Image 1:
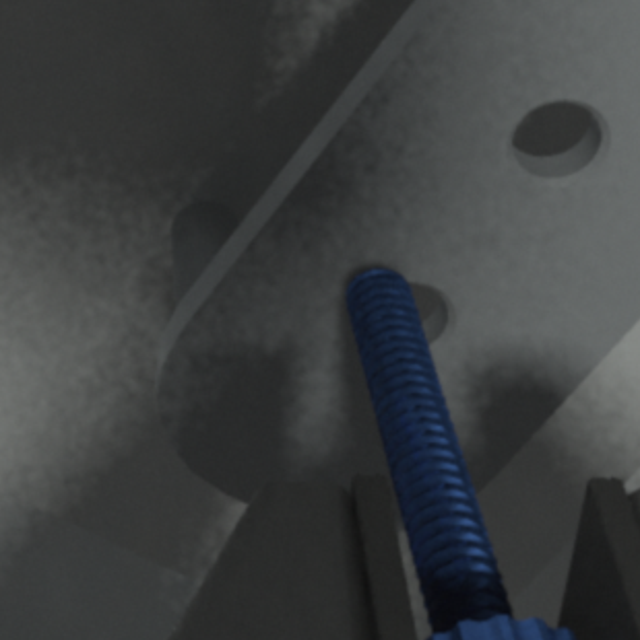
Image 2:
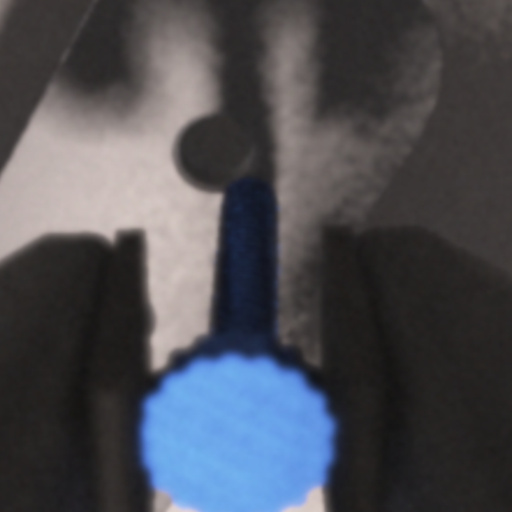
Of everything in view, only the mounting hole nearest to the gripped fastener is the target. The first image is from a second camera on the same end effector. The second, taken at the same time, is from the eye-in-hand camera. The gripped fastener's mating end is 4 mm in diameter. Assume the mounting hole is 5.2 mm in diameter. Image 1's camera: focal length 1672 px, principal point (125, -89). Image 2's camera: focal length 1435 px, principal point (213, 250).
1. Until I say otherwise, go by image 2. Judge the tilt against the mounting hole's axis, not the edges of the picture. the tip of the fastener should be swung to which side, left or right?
left
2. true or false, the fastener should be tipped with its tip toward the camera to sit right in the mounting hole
true
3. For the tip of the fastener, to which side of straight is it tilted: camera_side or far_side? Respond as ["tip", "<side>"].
["tip", "far_side"]
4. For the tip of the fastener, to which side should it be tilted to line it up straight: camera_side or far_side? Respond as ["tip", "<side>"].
["tip", "camera_side"]
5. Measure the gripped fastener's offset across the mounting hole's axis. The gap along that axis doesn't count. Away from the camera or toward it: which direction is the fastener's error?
Away from the camera.
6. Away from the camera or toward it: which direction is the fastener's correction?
Toward the camera.
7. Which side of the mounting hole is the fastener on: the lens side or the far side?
the far side
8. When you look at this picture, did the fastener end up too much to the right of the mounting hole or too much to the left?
right
